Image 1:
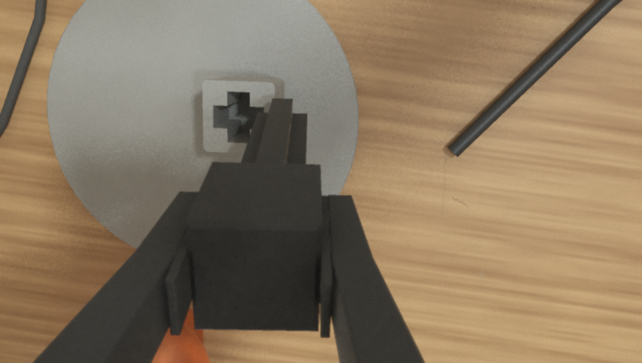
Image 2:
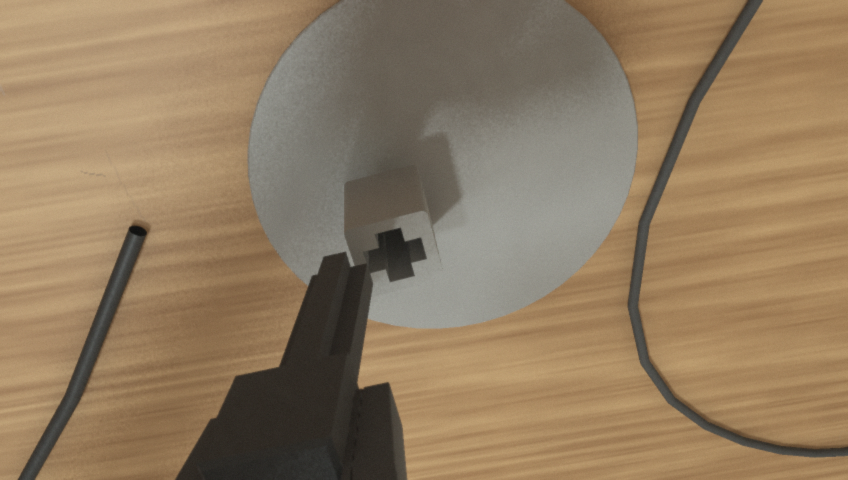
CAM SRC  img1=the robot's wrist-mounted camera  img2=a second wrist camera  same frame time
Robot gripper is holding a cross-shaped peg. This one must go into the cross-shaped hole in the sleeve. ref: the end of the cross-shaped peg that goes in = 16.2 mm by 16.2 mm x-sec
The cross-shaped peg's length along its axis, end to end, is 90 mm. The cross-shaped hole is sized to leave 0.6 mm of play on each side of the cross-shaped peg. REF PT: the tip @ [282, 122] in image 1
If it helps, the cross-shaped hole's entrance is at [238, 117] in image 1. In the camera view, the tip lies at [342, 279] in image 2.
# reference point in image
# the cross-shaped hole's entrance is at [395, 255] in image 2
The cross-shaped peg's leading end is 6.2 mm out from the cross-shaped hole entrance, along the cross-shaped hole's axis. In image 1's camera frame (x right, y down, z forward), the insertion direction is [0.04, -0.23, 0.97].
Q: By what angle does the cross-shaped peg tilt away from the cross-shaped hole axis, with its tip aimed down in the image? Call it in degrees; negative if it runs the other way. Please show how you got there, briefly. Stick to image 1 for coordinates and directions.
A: Tip at [282, 122]
50 mm back along its center line: [271, 185]
If it were straight, that would be at [259, 148]
The difference has a component of 38.5 px down in the image
At about 4.1 px/mm, that's 38.5 / 4.1 = 9.4 mm
Its back end leans asin(9.4 / 50) = 11° that way, so its tip points up in the image
Answer: -11
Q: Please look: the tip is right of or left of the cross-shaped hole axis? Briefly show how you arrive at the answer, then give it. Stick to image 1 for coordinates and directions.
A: Tip at [282, 122], cross-shaped hole at [238, 117]
Gap along the axis ≈ 6.2 mm
Pushed straight in, it lands at [284, 120]
Its miss has a component of 45.9 px right
Scale that way ≈ 2.93 px/mm
Offset = 45.9 / 2.93 = 15.7 mm
Answer: Right
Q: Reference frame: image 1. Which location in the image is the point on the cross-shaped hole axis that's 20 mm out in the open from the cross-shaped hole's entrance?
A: [225, 125]
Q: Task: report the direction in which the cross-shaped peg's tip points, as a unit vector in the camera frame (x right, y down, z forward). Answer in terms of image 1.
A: [-0.01, -0.41, 0.91]
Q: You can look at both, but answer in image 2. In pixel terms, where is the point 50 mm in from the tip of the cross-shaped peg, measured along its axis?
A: [317, 375]
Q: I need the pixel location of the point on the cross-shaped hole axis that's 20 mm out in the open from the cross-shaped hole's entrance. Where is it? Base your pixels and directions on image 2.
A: [400, 295]
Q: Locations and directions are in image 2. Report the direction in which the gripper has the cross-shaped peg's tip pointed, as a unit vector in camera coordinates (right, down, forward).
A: [0.00, -0.36, 0.93]
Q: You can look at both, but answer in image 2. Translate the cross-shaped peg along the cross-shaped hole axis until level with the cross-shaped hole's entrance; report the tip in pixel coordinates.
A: [342, 267]
